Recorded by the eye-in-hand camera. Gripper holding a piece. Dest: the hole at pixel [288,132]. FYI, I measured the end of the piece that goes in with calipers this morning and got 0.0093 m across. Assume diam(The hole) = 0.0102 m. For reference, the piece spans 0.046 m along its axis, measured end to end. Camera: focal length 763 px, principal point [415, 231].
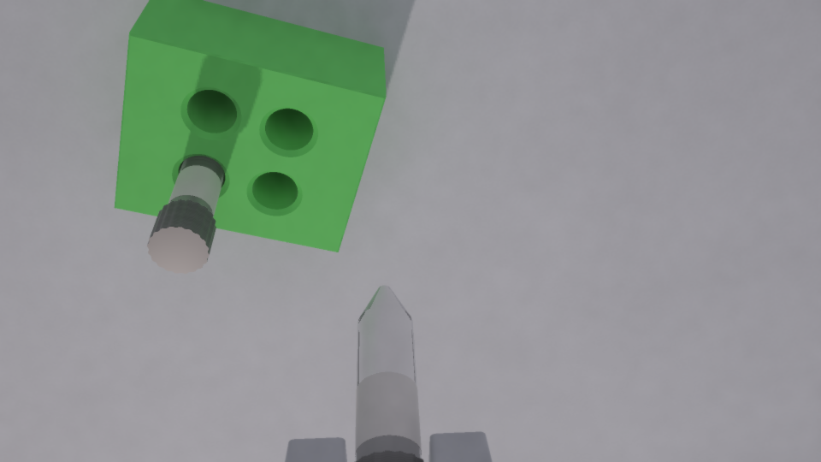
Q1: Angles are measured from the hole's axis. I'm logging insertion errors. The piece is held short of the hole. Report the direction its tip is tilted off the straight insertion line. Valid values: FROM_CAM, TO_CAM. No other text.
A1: TO_CAM
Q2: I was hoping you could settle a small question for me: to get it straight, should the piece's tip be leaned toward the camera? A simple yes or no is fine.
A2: No
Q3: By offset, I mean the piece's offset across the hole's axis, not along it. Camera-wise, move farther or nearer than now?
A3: Nearer
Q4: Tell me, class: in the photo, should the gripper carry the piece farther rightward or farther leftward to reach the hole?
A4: It should carry it farther leftward.
